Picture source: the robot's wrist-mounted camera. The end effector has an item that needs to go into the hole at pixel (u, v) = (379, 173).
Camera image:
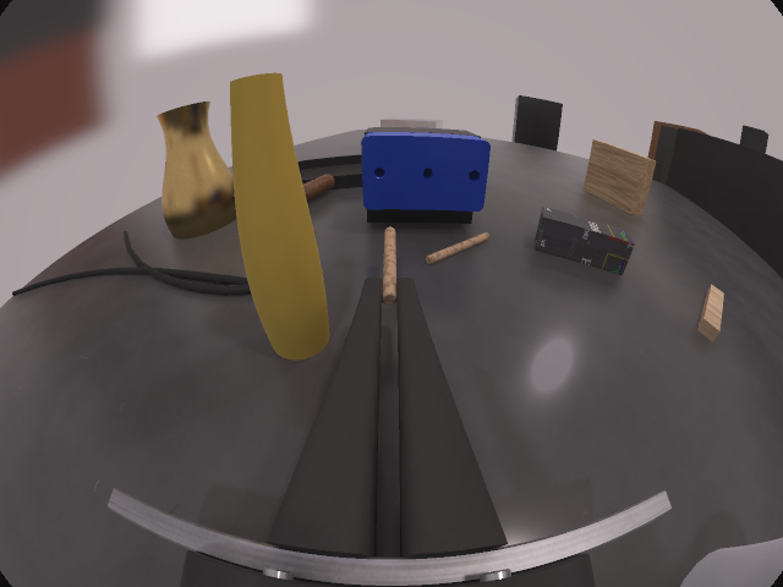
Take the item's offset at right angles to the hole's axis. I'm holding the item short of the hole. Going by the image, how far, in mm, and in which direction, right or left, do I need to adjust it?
8.9 mm, left

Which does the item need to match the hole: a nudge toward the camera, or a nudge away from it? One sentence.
It needs a nudge toward the camera.
